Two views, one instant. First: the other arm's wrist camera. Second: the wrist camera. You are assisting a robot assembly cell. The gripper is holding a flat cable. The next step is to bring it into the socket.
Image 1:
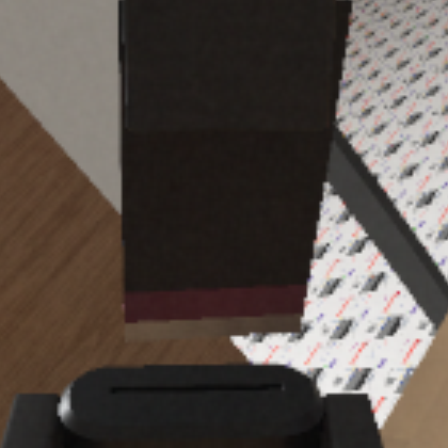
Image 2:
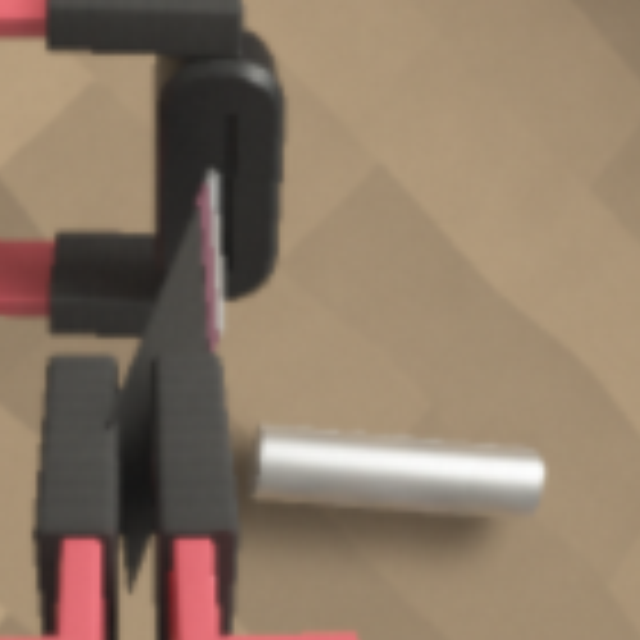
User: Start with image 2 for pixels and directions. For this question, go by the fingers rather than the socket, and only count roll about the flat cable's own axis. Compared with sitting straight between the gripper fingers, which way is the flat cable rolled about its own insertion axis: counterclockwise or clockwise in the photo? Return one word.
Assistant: counterclockwise
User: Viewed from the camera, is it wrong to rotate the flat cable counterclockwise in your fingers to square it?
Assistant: Yes
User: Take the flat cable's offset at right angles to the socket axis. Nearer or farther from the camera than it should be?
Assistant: farther
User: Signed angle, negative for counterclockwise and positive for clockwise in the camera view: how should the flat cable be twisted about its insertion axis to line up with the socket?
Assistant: 4.3°
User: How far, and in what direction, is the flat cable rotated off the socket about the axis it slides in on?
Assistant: 4.3 degrees counterclockwise
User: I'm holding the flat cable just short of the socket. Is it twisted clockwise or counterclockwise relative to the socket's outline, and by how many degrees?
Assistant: Counterclockwise, 4.3 degrees.
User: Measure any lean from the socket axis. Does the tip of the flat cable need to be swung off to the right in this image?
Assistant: No.
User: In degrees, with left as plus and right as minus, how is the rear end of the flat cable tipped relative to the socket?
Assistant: +15.0°
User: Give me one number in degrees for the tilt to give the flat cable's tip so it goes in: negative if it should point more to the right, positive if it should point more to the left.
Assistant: +15.0°
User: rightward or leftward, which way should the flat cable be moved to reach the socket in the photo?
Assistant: rightward
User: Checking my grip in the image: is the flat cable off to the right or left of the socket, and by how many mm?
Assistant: Left, 3 mm
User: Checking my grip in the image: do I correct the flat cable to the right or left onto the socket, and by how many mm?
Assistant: Right, 3 mm
